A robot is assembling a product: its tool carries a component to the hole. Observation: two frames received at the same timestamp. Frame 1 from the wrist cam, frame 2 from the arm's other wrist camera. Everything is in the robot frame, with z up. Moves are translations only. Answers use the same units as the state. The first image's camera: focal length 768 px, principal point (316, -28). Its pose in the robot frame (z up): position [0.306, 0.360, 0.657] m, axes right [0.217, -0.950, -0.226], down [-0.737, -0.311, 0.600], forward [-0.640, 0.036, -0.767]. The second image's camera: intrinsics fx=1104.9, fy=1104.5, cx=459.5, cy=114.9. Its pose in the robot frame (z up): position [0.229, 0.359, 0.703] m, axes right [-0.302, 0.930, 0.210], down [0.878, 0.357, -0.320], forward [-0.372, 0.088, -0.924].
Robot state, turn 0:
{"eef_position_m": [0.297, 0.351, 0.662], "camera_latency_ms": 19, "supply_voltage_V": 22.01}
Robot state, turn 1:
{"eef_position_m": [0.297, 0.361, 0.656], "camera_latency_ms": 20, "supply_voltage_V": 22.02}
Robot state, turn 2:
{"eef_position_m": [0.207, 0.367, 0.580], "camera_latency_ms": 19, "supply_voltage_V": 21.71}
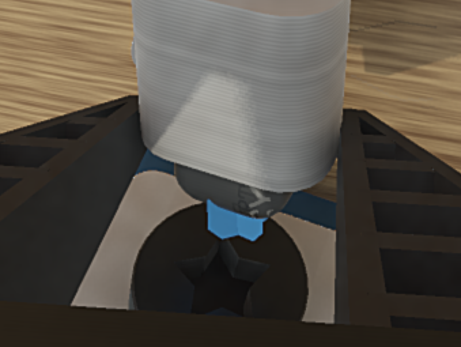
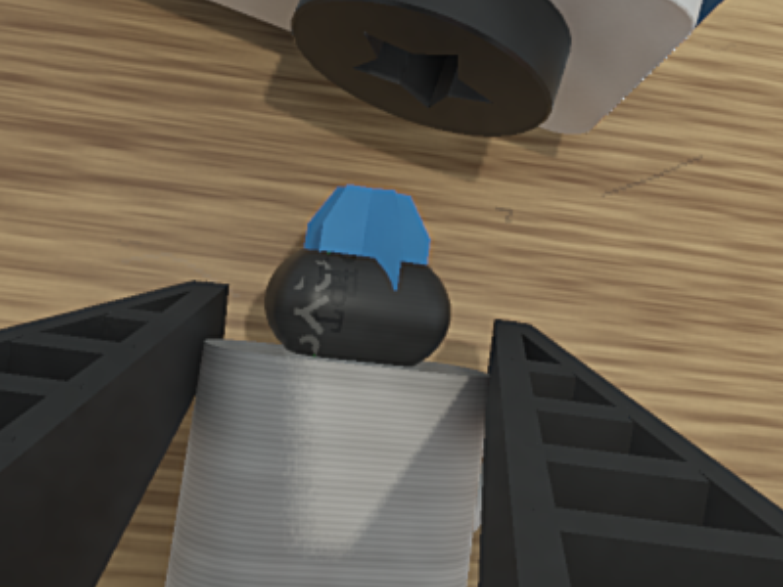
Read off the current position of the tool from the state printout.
[0.207, 0.367, 0.580]
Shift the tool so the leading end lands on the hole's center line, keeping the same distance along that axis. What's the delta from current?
[0.000, 0.000, 0.003]
